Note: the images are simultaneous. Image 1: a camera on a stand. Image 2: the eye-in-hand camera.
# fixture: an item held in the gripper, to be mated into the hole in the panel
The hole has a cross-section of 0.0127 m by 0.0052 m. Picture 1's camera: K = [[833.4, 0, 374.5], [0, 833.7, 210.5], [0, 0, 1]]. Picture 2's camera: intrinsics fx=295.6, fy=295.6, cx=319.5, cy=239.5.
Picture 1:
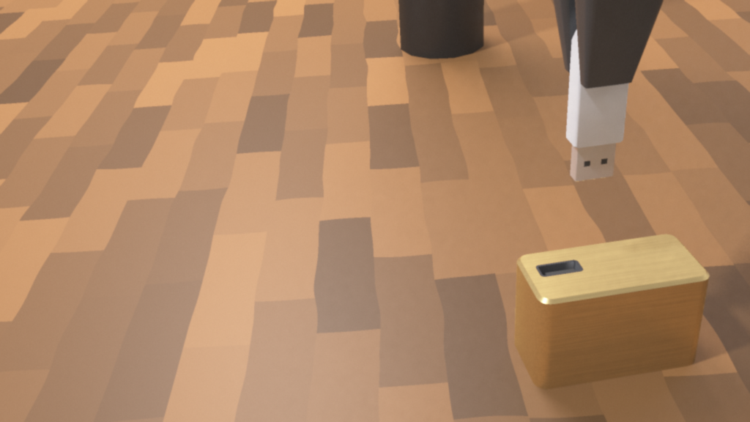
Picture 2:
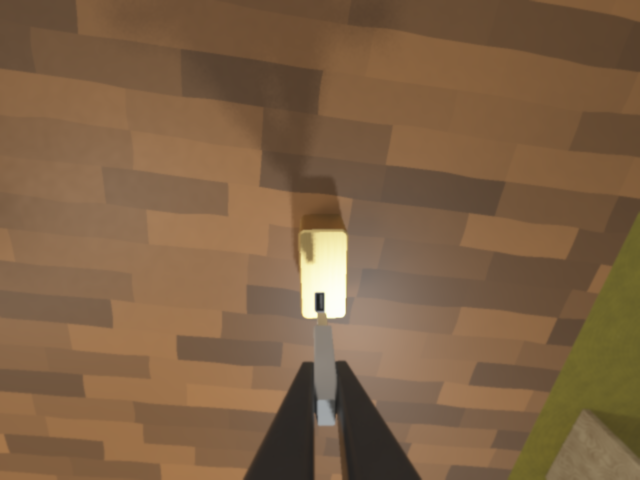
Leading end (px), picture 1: [591, 176]
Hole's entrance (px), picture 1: [559, 268]
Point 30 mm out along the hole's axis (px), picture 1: [564, 186]
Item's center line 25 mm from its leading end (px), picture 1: [597, 99]
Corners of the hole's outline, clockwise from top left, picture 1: [537, 266], [575, 261], [581, 269], [543, 275]
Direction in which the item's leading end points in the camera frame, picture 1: [0.06, 0.86, 0.51]
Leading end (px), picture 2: [321, 323]
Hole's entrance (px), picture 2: [319, 302]
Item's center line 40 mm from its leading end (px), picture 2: [325, 391]
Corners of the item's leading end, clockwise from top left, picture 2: [316, 312], [326, 312], [326, 333], [317, 333]
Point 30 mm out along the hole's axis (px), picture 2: [321, 334]
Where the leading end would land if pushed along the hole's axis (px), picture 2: [320, 289]
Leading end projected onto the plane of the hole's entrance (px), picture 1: [584, 265]

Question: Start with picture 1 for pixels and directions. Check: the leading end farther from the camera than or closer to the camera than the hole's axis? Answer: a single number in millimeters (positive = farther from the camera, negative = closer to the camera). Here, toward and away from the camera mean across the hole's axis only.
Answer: 3.0

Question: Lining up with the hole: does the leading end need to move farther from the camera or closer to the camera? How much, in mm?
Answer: Closer, 3.0 mm

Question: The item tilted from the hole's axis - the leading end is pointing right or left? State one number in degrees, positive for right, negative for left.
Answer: 0.0

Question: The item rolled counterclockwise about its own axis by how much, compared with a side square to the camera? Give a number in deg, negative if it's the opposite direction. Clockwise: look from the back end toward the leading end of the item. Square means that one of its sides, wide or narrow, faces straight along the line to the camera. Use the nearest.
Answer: 24.0

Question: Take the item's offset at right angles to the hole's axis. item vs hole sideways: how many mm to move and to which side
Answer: 7.8 mm, left

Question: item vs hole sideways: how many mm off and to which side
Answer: 7.8 mm, right

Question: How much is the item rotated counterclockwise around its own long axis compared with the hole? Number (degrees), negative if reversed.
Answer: 0.0
